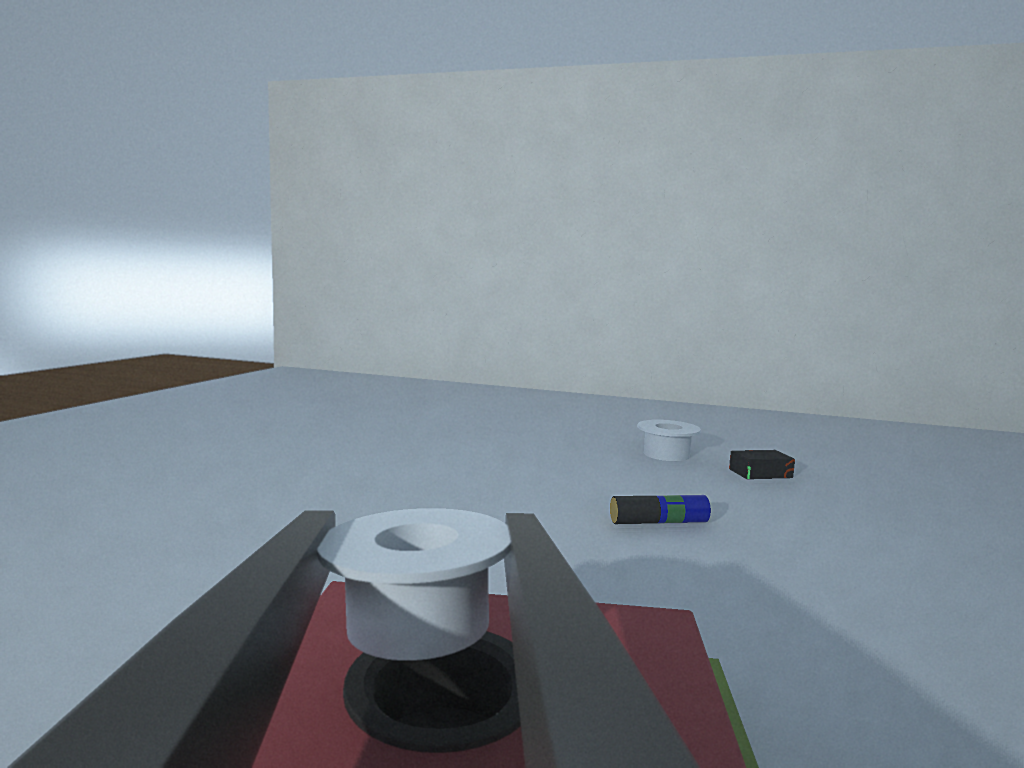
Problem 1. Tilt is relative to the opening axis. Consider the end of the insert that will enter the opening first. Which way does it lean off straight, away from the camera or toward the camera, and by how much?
Toward the camera, 4°
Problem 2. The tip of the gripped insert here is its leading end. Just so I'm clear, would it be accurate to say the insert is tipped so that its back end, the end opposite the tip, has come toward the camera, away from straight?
No
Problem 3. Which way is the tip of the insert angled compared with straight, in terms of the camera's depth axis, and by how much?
Toward the camera, 4°
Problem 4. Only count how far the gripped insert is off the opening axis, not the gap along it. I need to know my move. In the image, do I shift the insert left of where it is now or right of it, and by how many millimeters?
Right of it, 6.0 mm
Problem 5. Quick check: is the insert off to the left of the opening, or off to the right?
It's off to the left.
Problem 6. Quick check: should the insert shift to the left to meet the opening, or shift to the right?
It should shift to the right.
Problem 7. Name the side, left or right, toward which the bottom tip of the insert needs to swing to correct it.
left
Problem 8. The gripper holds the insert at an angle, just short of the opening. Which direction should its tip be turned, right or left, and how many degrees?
Left, 2 degrees
